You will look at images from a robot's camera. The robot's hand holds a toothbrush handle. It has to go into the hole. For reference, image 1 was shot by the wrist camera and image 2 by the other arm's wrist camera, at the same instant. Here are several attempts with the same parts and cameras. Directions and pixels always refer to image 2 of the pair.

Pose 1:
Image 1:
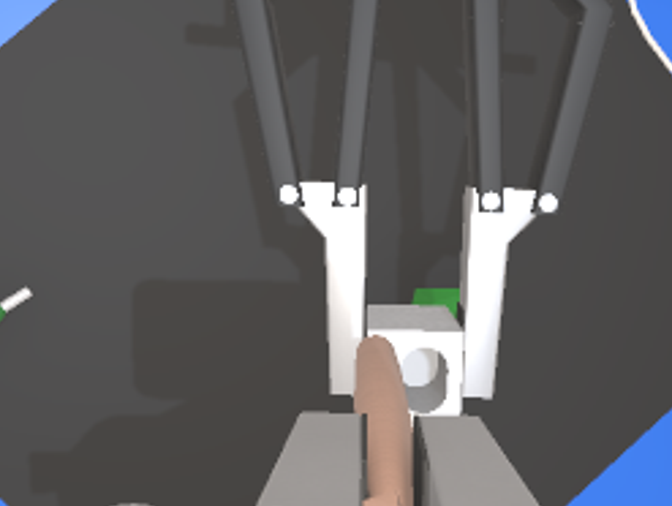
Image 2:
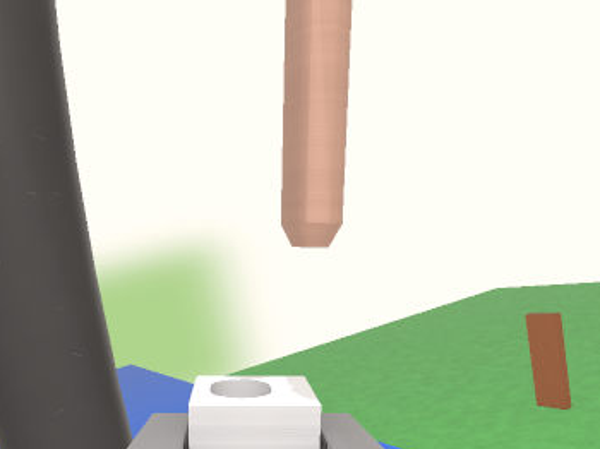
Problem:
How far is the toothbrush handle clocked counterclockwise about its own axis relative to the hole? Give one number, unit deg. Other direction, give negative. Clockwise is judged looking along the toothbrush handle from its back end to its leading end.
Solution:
19
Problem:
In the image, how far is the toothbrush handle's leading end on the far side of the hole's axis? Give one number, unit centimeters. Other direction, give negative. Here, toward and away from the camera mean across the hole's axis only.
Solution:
-0.92
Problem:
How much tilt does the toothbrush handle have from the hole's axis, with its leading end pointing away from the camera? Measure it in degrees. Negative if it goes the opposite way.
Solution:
0
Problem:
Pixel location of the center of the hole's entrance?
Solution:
x=240, y=388
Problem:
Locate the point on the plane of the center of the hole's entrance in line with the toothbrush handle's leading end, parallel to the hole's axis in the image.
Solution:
x=305, y=399

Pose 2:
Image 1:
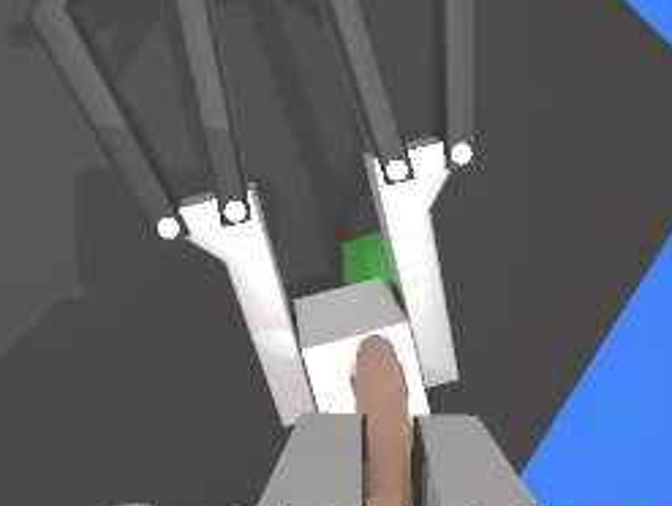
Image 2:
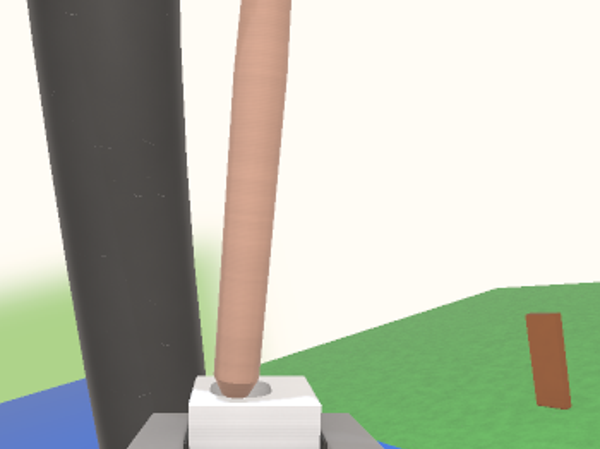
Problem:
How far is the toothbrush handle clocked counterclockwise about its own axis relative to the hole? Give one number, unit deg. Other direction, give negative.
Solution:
-1
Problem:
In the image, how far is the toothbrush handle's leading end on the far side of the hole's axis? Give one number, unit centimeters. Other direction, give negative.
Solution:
-0.60
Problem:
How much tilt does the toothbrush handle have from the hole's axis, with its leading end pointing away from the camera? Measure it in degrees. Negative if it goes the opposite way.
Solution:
7
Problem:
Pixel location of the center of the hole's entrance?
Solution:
x=240, y=388
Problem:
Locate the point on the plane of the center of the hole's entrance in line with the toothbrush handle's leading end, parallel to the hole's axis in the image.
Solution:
x=235, y=394

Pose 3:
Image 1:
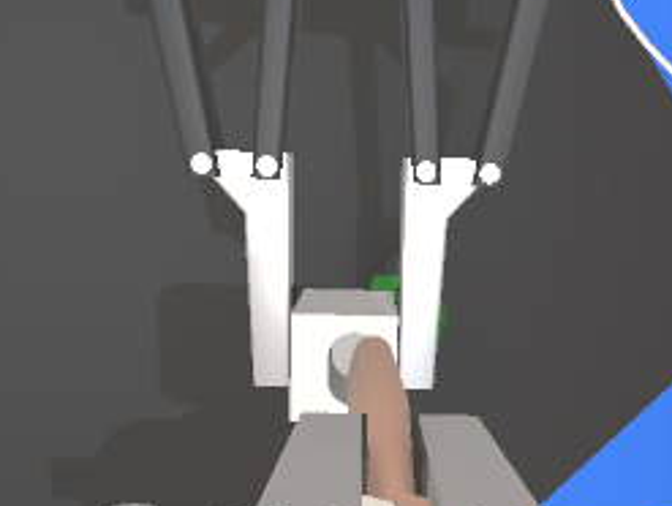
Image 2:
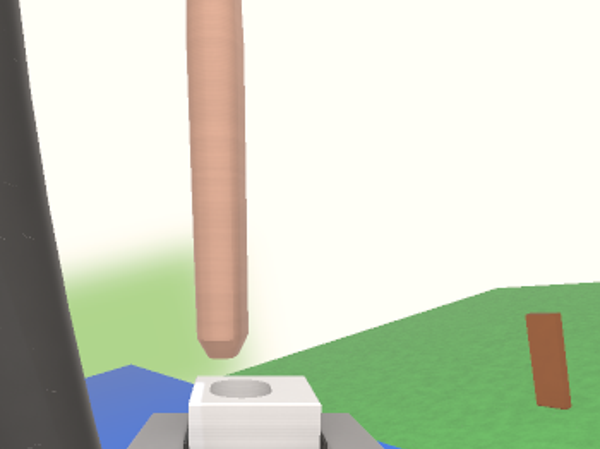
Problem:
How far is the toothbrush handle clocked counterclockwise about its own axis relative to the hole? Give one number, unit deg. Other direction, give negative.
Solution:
-15
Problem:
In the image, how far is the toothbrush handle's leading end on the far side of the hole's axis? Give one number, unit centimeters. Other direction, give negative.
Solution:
-0.31
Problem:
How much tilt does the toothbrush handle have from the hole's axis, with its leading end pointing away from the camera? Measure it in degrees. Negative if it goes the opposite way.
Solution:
0
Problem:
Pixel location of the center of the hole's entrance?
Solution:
x=240, y=388
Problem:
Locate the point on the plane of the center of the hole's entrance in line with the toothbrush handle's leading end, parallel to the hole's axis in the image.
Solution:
x=223, y=391

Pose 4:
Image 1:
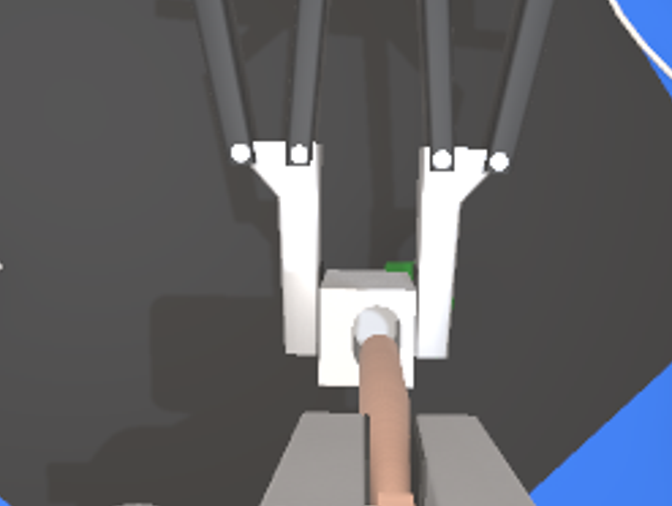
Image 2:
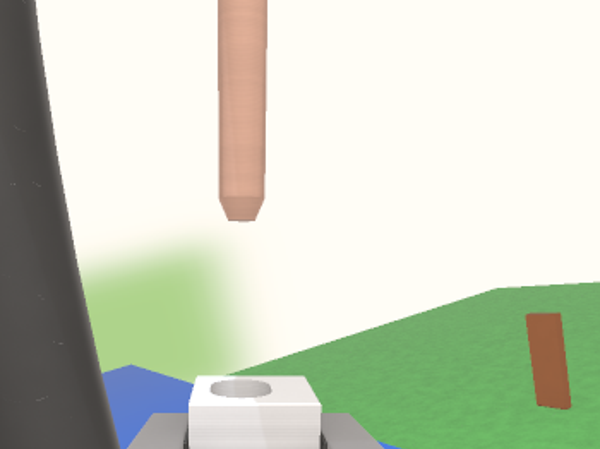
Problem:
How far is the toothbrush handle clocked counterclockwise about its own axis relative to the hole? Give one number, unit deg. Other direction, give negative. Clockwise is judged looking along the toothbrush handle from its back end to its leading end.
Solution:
0
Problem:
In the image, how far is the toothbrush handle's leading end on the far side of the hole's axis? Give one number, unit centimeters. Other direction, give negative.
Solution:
0.00
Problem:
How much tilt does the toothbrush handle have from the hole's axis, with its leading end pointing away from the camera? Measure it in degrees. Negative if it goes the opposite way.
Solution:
0
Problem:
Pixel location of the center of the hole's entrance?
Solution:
x=240, y=388
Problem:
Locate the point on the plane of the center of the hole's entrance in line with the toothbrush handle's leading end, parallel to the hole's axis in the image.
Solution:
x=240, y=388
